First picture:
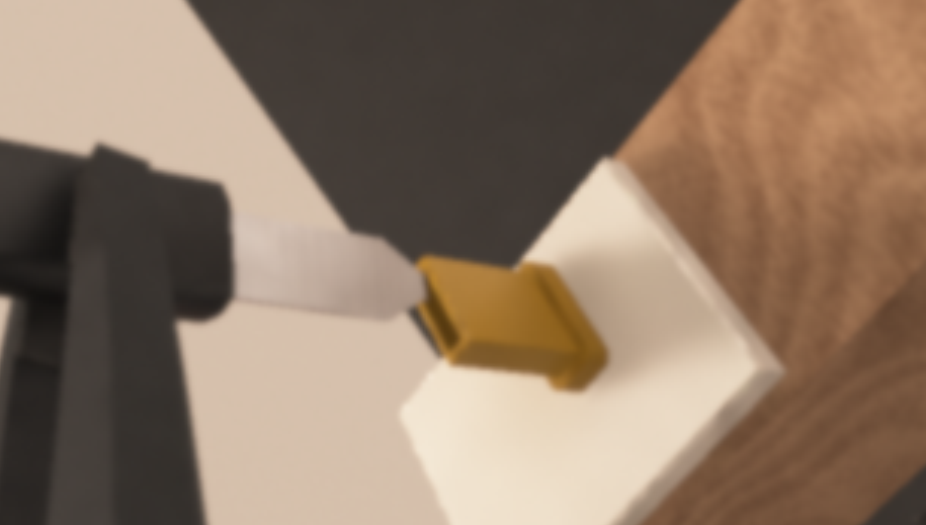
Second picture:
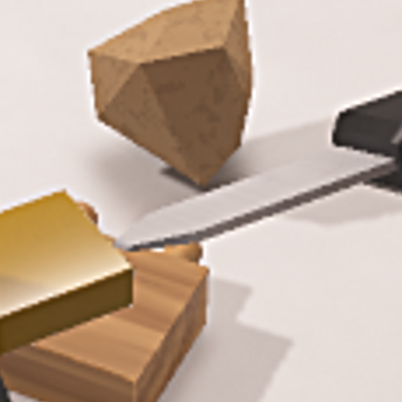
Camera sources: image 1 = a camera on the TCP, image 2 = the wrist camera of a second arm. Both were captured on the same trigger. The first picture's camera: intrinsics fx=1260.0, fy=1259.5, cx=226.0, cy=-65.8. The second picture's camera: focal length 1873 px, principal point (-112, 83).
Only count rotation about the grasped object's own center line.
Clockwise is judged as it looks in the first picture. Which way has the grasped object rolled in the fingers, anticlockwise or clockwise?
Clockwise
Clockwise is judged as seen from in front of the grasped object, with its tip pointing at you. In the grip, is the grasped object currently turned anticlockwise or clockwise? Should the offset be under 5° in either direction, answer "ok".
Anticlockwise
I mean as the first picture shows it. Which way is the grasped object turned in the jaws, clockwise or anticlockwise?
Clockwise
